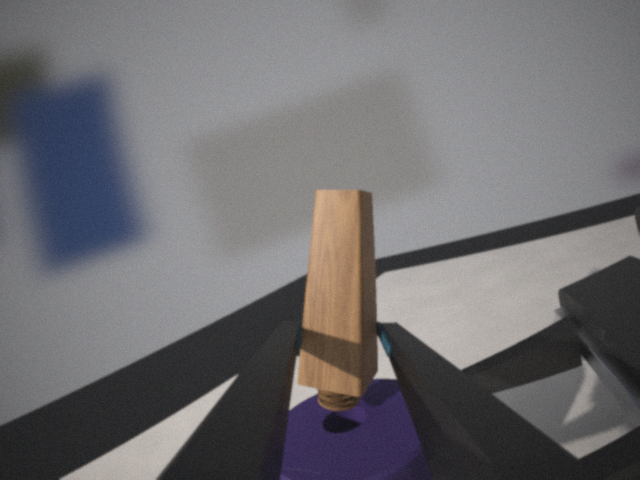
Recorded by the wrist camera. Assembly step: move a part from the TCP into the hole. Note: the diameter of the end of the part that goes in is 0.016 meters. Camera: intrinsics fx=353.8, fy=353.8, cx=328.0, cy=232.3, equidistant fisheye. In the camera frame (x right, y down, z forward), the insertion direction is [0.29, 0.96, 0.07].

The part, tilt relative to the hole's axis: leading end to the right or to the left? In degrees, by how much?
18° left
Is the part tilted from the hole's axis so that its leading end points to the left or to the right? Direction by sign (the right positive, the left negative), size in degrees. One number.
-18
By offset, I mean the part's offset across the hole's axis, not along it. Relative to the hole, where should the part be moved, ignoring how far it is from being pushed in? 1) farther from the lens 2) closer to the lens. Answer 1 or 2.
2
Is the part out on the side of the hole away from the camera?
Yes
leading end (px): (338, 401)
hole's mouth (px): (344, 419)
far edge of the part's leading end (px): (335, 392)
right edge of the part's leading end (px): (357, 399)
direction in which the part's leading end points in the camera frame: [-0.02, 1.00, 0.05]
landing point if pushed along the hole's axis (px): (344, 416)
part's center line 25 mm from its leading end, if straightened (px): (318, 342)
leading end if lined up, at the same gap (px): (338, 403)
